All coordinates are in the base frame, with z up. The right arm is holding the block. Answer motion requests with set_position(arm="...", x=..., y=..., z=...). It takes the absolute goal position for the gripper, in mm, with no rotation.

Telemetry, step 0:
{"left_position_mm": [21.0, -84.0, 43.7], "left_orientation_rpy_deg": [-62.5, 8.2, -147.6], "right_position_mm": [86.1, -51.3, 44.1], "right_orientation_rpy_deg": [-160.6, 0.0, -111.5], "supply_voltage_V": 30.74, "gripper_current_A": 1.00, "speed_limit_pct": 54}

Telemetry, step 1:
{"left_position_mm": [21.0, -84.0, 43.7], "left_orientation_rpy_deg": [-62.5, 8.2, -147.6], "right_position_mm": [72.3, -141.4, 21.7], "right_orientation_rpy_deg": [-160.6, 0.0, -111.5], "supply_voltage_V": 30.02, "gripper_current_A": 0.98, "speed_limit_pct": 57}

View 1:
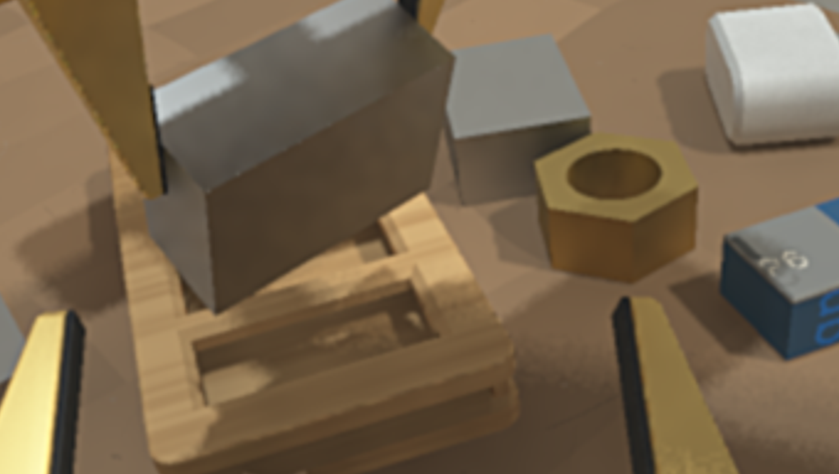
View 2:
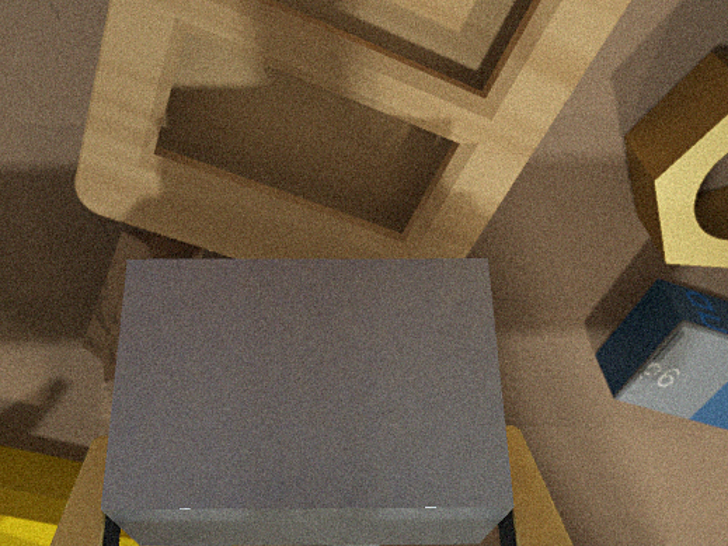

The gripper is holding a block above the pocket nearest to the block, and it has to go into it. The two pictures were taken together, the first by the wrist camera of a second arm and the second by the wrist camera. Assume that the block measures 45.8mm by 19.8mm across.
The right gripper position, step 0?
[86.1, -51.3, 44.1]
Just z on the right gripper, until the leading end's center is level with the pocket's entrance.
set_position(arm="right", x=72.3, y=-141.4, z=-9.7)
